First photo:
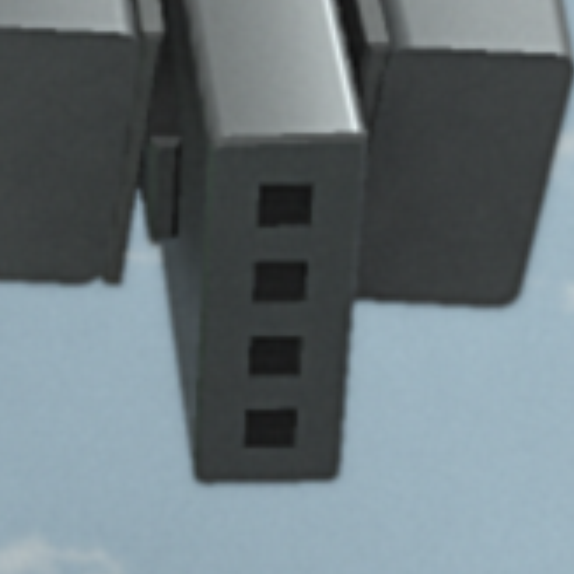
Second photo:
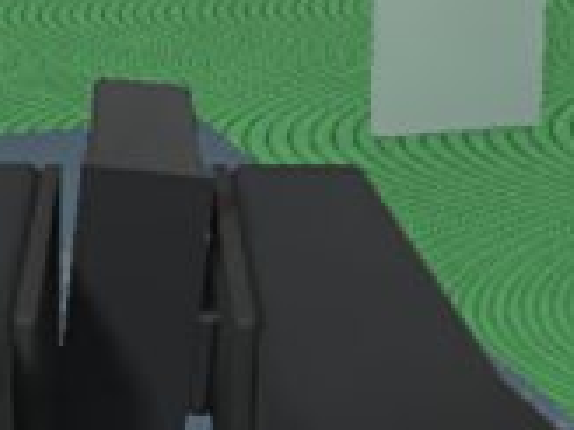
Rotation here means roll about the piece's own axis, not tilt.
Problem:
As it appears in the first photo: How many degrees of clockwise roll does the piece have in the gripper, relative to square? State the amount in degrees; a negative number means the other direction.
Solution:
-6
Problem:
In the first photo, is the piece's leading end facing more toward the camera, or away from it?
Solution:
toward
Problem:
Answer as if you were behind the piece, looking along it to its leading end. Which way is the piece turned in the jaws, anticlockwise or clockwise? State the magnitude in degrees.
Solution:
clockwise, 6°
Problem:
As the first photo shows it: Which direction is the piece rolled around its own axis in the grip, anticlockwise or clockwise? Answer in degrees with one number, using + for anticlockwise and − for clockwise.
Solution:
6
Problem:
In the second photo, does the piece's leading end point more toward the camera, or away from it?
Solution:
away
